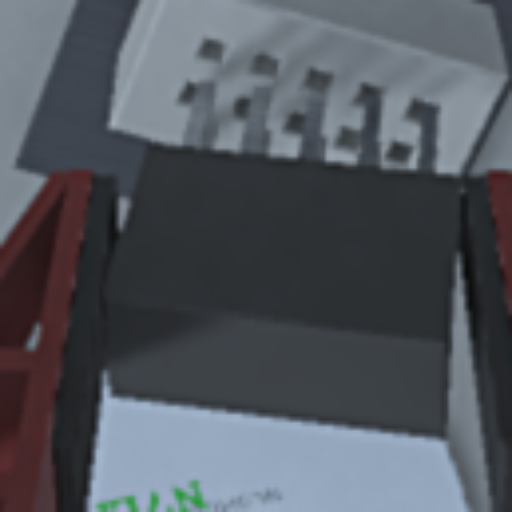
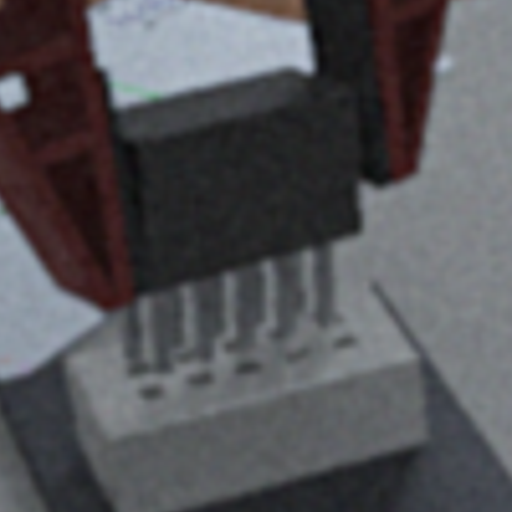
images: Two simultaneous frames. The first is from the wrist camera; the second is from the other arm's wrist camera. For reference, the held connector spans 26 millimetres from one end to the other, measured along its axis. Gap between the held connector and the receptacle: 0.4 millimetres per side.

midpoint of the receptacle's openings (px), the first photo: (308, 104)
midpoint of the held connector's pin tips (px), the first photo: (318, 119)
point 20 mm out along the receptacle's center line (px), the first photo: (315, 268)
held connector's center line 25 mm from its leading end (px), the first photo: (276, 357)
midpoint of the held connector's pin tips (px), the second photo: (231, 340)
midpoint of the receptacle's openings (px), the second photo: (240, 354)
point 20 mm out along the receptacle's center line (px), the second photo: (214, 189)
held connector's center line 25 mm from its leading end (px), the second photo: (218, 113)
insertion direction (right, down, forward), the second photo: [0.01, 0.85, 0.52]
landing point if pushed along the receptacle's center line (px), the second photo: (234, 358)
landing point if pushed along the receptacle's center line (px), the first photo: (317, 103)
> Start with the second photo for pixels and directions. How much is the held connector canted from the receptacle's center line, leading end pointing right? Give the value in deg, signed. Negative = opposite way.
-5
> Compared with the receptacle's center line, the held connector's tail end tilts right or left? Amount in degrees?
right, 5°
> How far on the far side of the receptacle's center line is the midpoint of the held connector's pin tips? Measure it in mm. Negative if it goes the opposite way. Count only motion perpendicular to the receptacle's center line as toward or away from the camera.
-0.5
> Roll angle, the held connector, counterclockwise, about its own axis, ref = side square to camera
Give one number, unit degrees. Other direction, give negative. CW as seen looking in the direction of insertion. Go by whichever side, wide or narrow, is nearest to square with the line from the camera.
34
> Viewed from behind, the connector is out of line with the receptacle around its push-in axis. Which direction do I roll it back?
Clockwise
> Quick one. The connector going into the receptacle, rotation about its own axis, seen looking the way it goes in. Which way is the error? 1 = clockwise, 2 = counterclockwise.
2
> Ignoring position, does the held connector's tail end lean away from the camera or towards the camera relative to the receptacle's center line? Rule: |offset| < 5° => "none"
away
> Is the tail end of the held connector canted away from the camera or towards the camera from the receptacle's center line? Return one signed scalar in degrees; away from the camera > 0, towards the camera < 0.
9
